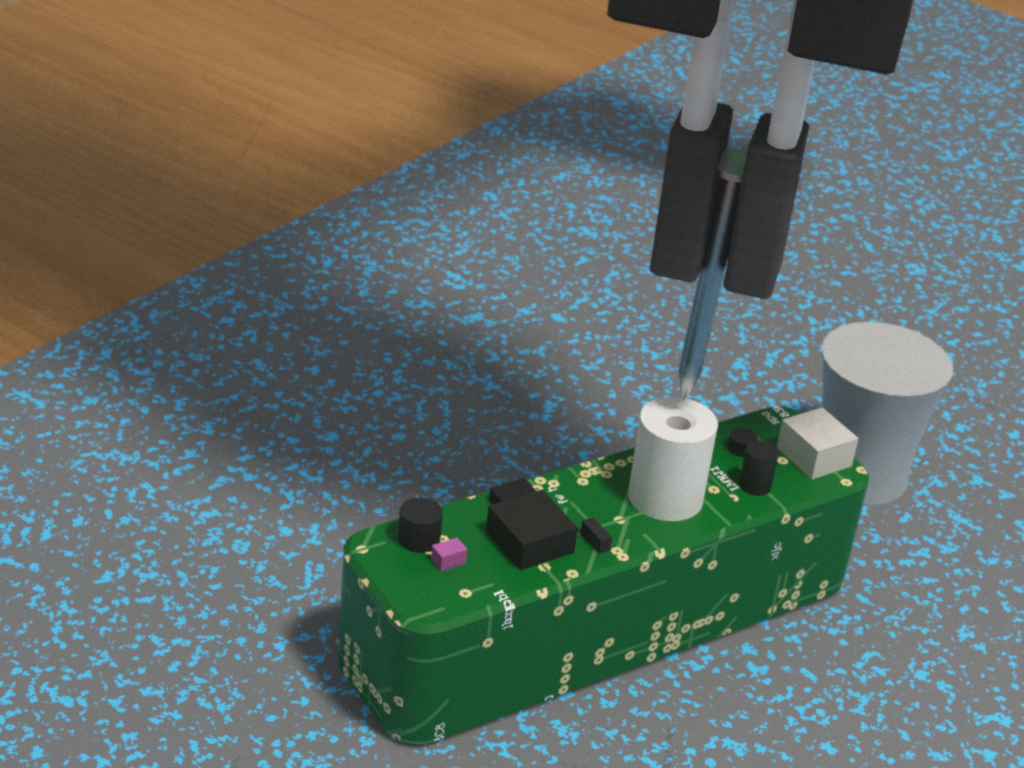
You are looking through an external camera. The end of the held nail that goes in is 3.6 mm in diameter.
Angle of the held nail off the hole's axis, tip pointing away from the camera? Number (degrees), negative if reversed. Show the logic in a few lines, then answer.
If it were straight, the held nail would be seen about 56° from end-on
It's seen about 55° from end-on
Its upper end leans 56 - 55 = 1° toward the camera, so its tip points away from the camera
Answer: +1
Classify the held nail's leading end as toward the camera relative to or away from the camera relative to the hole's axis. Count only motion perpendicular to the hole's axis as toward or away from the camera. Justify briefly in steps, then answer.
Tip at (683, 399), hole at (679, 419)
Gap along the axis ≈ 2.4 mm
Pushed straight in, it lands at (681, 411)
Its miss has a component of 8.0 px away from the camera
Scale that way ≈ 3.71 px/mm
Offset = 8.0 / 3.71 = 2.2 mm
Answer: Away
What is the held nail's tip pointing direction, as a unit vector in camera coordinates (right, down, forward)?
[-0.13, 0.81, 0.58]
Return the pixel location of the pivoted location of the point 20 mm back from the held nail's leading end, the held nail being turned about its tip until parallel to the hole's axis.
(702, 289)
